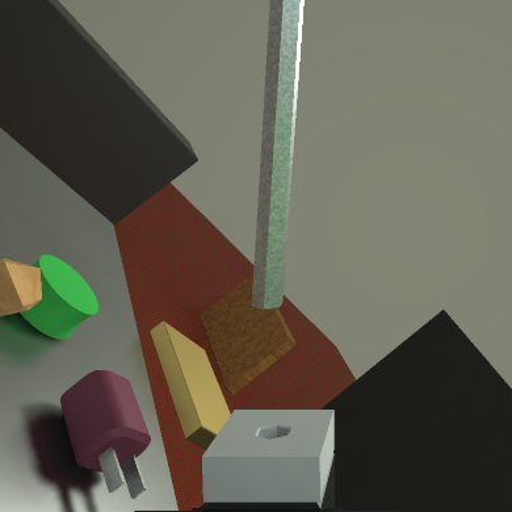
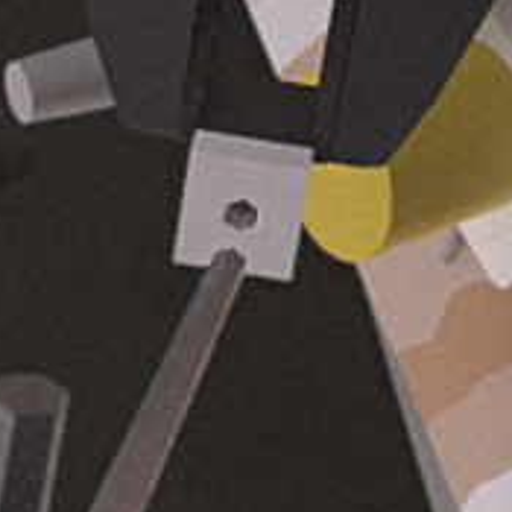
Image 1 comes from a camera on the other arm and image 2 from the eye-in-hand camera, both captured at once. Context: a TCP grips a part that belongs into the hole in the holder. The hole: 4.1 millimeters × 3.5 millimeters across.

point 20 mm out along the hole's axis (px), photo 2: (224,315)
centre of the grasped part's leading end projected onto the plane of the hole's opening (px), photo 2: (243,186)
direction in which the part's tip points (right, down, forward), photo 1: [-0.11, 0.97, 0.20]
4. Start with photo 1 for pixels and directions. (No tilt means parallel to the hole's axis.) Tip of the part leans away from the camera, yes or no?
Yes
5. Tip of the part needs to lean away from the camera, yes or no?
No
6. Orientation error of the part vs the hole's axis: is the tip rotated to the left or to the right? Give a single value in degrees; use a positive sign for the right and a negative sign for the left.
-5
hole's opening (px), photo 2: (241,216)
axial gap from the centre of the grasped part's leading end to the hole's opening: 16 mm
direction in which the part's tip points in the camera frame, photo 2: [0.09, -0.20, 0.98]
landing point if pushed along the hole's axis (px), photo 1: (270,443)
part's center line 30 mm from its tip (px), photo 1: (285,30)
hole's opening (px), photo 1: (273,431)
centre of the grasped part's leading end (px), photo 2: (229,263)
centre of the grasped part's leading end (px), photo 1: (267,305)
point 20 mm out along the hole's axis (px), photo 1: (269,267)
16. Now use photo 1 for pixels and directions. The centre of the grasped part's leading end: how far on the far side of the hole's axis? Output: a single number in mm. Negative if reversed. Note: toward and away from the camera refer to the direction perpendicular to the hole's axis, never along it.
-4
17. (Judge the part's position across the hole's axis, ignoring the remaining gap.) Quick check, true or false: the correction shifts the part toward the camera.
False
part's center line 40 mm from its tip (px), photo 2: (129,485)
